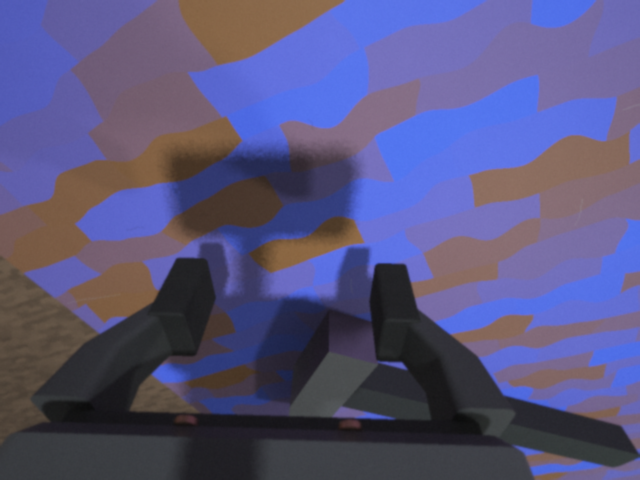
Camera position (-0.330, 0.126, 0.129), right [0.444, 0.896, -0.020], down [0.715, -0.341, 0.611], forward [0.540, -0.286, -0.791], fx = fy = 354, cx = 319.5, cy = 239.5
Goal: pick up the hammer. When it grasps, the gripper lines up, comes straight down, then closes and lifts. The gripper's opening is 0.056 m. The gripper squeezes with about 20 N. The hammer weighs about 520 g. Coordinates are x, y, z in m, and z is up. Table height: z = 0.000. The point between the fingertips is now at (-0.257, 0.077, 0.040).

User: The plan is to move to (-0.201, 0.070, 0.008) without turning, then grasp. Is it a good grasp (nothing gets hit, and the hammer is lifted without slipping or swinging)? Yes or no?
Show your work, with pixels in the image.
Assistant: Open fingertips: (283, 311) and (393, 315)
Their height above the table: 0.008 m
Way in: clear.
The fingers overlap it by 0.018 m from their tips.
They only catch its edge, so the first finger pushes it aside.
Answer: No
